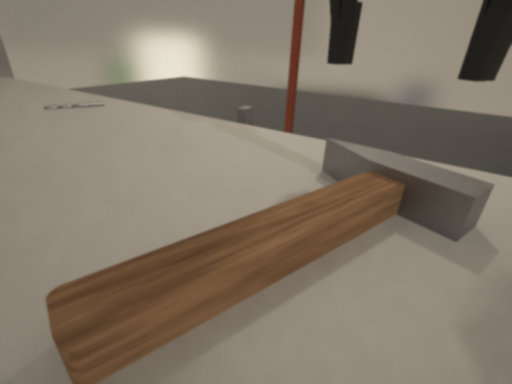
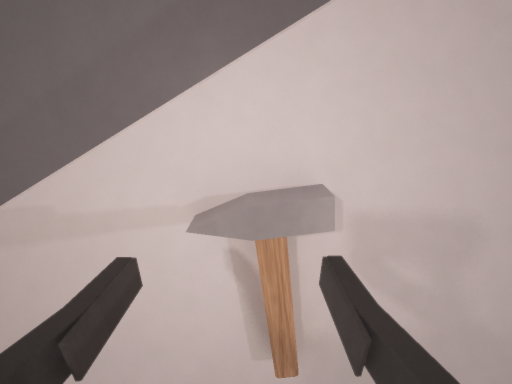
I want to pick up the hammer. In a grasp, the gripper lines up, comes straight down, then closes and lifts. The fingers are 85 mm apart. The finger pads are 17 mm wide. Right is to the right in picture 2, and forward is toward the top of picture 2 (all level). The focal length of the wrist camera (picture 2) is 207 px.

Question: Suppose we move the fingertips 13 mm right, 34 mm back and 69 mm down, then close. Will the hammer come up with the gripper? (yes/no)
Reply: yes
